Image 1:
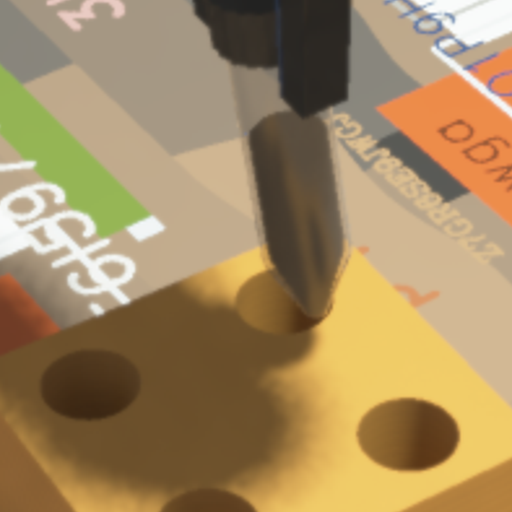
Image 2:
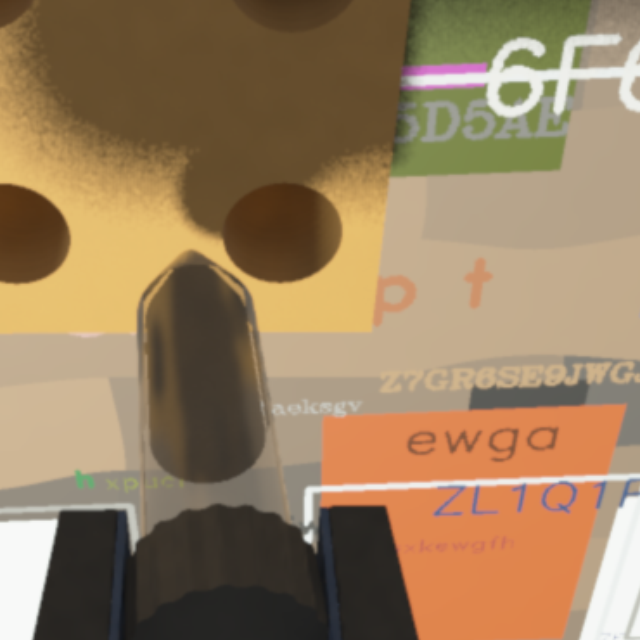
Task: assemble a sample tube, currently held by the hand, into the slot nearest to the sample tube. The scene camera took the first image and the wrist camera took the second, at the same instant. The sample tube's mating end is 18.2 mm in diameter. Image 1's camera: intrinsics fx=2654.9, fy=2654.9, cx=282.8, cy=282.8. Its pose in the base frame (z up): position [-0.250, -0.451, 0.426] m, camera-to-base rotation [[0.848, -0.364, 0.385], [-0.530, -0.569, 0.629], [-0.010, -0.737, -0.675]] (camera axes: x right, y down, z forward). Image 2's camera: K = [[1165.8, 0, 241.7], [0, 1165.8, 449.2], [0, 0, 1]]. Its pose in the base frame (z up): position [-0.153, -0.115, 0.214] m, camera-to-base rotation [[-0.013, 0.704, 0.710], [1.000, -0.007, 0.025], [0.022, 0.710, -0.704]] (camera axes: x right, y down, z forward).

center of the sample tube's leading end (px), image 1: (316, 310)
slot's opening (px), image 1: (284, 300)
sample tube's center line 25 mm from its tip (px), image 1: (301, 218)
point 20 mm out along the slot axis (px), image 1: (283, 228)
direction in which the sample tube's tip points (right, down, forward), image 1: [0.13, 0.73, 0.67]
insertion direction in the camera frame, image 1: [0.01, 0.74, 0.68]
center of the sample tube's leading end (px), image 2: (190, 261)
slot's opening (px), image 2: (282, 234)
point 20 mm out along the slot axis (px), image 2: (288, 308)
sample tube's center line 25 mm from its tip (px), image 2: (199, 348)
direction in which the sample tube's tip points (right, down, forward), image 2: [-0.08, -0.63, 0.77]
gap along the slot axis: 10.2 mm
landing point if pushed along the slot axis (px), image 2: (191, 225)
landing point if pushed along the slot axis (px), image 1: (316, 347)

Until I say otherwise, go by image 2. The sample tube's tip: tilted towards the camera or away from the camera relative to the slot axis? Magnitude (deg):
6° away

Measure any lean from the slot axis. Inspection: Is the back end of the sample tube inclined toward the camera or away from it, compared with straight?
The back end is inclined 6° toward the camera.

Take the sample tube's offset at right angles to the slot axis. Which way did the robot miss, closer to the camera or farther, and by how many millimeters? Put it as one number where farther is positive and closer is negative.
-2.5 mm

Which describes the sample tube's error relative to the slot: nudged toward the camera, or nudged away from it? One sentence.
It's nudged toward the camera.

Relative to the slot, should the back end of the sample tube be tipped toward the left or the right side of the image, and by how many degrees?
Toward the left side, 4 degrees
